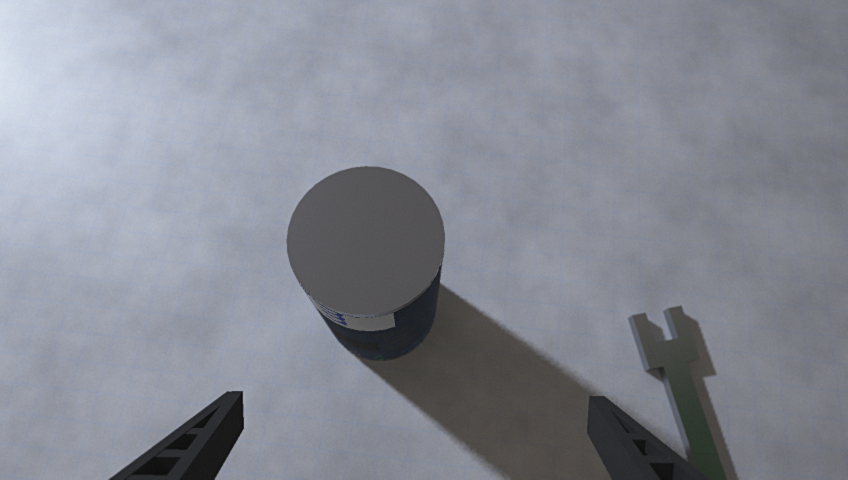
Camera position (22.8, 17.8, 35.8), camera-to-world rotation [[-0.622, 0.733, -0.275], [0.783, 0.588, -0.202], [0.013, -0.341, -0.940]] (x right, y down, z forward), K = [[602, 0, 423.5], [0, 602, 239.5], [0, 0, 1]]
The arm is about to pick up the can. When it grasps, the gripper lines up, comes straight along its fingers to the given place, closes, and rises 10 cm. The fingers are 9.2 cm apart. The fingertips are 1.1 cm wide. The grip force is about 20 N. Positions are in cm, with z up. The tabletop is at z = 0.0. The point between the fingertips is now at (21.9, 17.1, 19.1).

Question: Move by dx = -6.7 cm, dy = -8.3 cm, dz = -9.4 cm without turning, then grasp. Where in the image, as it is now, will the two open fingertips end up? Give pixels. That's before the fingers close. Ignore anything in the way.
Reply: (270, 196) and (465, 199)

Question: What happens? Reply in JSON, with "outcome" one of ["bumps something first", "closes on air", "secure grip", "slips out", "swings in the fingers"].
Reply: {"outcome": "secure grip"}

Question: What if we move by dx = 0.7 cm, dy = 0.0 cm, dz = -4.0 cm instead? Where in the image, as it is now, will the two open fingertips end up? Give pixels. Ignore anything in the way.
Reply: (260, 437) and (542, 441)

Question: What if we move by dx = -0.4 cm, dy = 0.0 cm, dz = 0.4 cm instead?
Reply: (248, 397) and (599, 402)

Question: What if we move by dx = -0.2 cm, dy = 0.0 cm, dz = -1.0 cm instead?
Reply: (257, 406) and (582, 411)

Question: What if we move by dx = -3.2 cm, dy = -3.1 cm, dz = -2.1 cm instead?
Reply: (261, 272) and (545, 276)

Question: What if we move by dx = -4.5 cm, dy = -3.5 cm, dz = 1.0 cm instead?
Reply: (257, 199) and (581, 204)

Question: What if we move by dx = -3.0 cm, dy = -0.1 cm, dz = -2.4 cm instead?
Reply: (328, 335) and (616, 339)

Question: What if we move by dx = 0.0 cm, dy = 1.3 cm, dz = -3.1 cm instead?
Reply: (301, 445) and (597, 448)
